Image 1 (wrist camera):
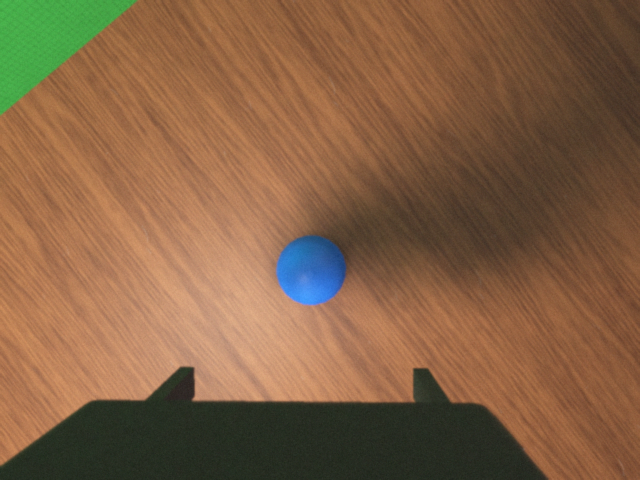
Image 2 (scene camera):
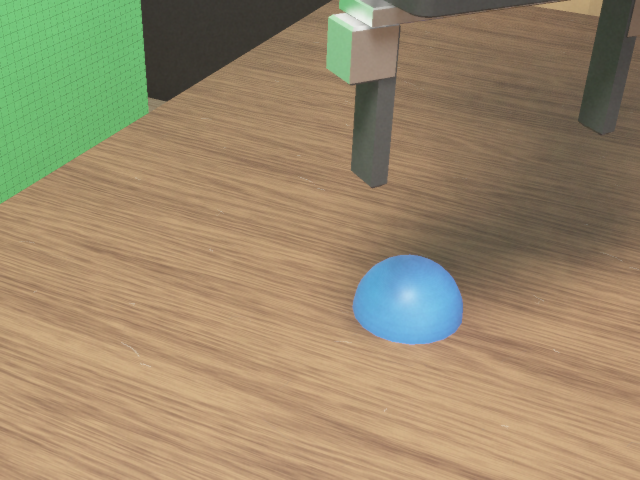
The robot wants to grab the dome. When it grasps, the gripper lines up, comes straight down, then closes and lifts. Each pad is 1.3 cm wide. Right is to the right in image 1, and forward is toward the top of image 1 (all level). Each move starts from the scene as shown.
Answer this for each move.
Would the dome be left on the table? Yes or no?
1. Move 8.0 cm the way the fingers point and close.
Yes
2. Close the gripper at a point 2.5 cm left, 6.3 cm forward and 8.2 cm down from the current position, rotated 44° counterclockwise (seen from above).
Yes
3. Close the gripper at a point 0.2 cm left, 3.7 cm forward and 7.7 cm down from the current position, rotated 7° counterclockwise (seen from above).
Yes
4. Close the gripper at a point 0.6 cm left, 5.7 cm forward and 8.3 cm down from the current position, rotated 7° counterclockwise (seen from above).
Yes
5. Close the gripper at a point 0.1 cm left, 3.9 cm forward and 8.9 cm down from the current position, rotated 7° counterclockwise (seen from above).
No
